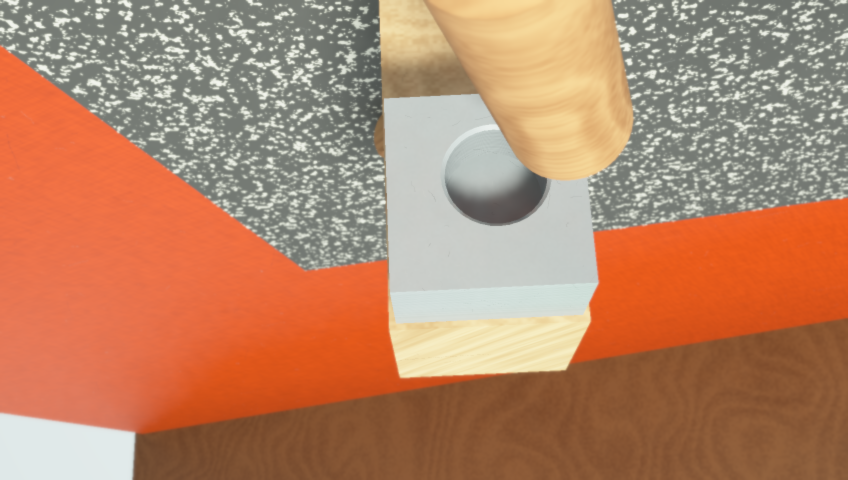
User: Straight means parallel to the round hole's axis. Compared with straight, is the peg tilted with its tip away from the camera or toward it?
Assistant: It's tilted with its tip away from the camera.
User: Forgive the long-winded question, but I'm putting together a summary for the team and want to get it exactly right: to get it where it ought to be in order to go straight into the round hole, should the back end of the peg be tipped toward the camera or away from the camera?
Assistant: Away
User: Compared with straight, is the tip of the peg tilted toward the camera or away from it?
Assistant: The tip is tilted 9° away from the camera.
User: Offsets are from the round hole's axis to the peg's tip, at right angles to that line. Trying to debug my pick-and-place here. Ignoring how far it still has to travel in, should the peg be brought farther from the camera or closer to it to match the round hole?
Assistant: Farther
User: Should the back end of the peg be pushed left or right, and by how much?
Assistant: Right, 13°
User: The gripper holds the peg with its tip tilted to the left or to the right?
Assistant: The tip is tilted to the right.
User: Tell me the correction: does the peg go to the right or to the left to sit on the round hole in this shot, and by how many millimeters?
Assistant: To the left, 11 millimeters
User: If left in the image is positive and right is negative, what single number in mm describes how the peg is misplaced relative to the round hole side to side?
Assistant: -11 mm
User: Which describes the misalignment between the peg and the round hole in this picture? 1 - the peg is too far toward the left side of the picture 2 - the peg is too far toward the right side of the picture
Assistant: 2
